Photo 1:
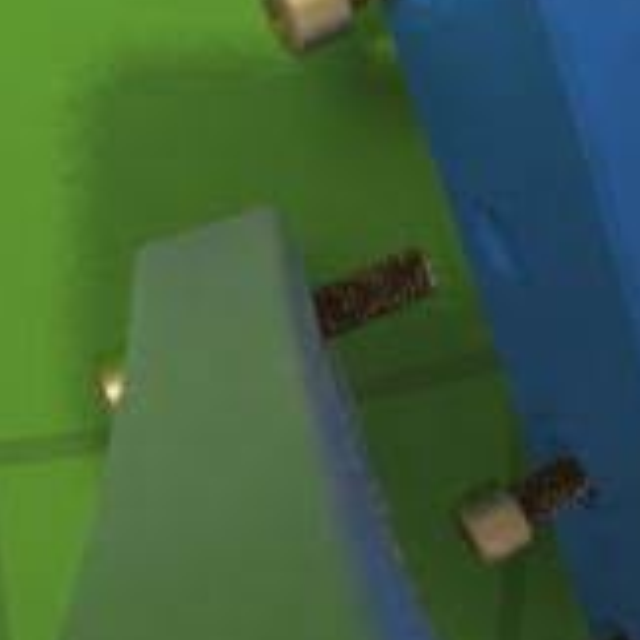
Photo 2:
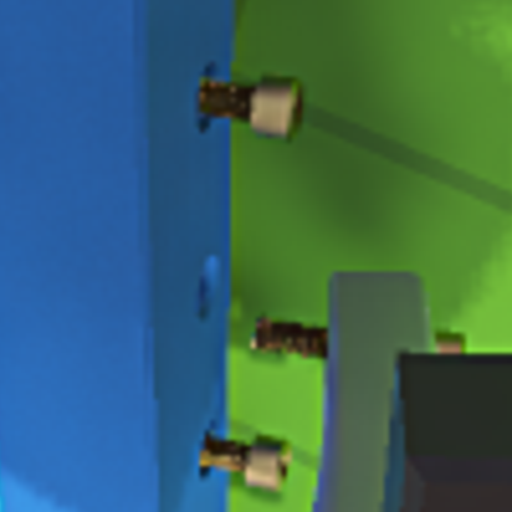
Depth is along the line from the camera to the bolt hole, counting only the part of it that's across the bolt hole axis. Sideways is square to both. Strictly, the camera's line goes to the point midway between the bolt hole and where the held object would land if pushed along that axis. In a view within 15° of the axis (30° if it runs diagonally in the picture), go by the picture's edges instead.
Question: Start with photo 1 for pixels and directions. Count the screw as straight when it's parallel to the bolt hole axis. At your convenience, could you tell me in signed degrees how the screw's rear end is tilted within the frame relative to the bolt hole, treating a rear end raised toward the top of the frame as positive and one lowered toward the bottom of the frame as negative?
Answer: +3°

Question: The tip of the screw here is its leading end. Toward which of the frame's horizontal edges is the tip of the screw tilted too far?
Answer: Toward the bottom edge

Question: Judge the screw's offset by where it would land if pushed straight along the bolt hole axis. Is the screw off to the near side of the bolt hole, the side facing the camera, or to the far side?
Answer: near

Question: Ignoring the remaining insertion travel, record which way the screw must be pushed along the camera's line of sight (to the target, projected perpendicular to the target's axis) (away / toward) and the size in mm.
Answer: Away, 3.6 mm

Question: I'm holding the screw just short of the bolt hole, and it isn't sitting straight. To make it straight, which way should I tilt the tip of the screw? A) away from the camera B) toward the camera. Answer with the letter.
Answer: A

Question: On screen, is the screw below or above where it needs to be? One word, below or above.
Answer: above

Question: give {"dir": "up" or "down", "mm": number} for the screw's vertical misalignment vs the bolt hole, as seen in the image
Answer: {"dir": "up", "mm": 1.1}
